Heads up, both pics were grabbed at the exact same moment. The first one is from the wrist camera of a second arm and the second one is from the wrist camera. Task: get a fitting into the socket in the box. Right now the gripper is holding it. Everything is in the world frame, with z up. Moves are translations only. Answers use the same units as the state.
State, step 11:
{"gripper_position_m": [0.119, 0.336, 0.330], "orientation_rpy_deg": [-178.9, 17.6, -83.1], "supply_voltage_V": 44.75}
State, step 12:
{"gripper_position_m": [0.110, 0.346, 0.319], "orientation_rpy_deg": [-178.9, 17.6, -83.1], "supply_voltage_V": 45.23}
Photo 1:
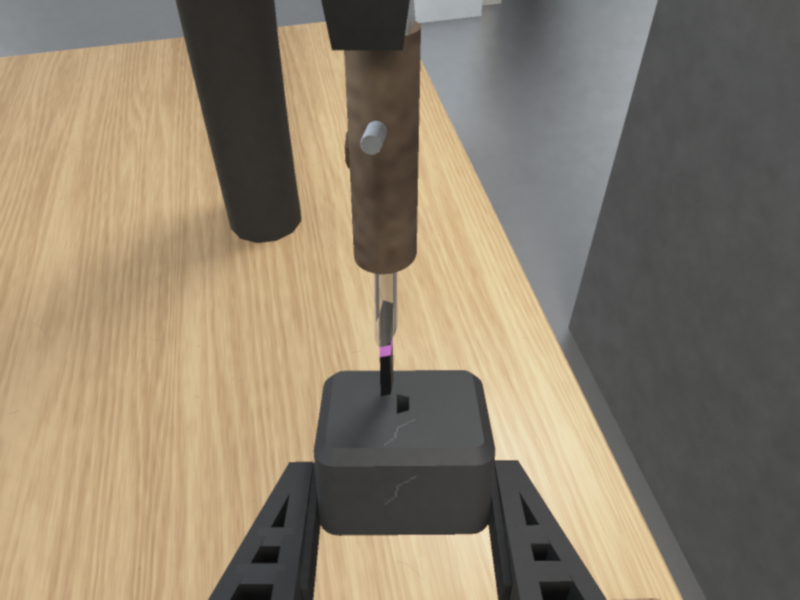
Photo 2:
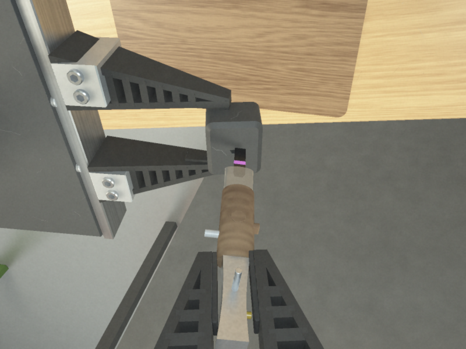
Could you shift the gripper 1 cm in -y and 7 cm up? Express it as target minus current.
[0.000, -0.010, 0.070]
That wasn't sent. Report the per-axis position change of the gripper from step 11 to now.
[-0.009, 0.010, -0.011]
